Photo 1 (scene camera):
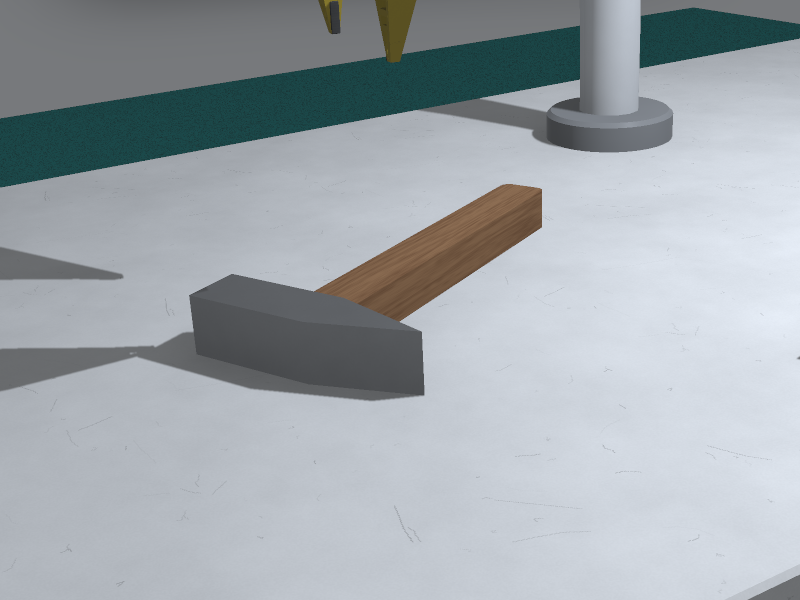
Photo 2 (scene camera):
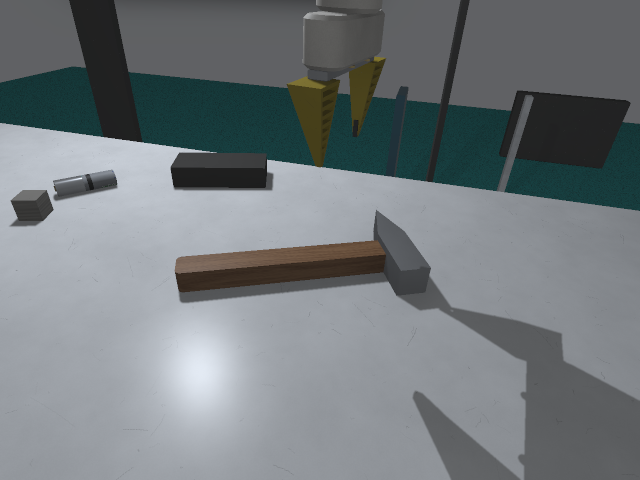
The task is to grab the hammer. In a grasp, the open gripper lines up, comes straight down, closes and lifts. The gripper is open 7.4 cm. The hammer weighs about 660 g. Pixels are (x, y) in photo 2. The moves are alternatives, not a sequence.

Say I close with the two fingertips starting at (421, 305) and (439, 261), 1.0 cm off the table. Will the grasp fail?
Yes

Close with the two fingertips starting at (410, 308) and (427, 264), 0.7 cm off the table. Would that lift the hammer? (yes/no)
no

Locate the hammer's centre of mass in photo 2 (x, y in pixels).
(384, 255)
